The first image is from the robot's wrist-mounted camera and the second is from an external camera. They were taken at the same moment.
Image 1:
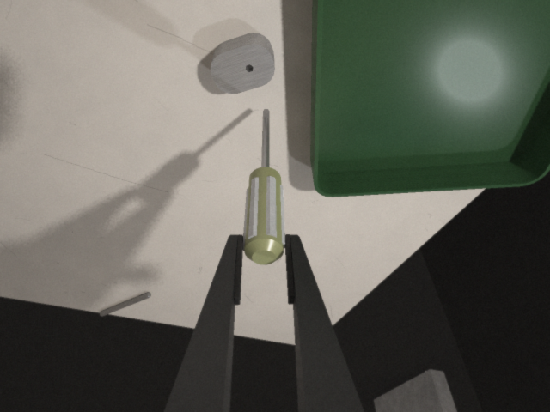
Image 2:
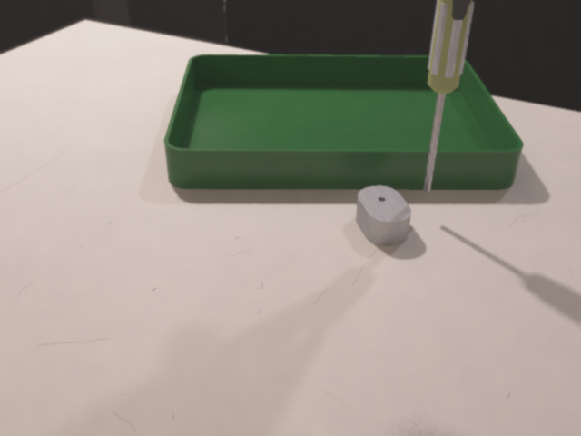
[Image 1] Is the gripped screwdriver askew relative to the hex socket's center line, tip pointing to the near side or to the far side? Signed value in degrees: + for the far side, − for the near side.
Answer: 1
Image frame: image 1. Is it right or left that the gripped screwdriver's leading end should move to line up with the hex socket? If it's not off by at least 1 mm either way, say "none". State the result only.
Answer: Left
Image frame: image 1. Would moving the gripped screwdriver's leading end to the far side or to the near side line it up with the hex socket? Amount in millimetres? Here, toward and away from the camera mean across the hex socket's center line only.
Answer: Near side, 25.3 mm
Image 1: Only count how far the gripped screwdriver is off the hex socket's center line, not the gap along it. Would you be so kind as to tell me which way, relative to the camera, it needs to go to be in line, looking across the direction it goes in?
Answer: Toward the camera
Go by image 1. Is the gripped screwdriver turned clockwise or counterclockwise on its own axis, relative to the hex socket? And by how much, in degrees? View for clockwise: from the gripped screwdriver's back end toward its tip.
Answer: Hard to tell from this view: somewhere between 40° clockwise and 8° clockwise. I'd look again from closer, or from another side.
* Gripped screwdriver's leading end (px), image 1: [266, 111]
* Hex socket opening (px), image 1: [249, 68]
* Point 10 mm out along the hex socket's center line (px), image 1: [248, 76]
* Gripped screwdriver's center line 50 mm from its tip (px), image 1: [265, 162]
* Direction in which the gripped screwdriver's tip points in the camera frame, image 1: [-0.01, -0.70, 0.72]
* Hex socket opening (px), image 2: [381, 199]
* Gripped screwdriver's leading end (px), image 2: [426, 190]
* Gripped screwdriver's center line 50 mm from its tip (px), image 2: [439, 108]
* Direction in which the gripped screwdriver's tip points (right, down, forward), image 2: [-0.01, 0.81, 0.58]
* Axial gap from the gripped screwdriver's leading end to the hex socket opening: 1.2 mm
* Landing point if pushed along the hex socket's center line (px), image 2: [426, 192]
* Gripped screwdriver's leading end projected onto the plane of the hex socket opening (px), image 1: [266, 110]
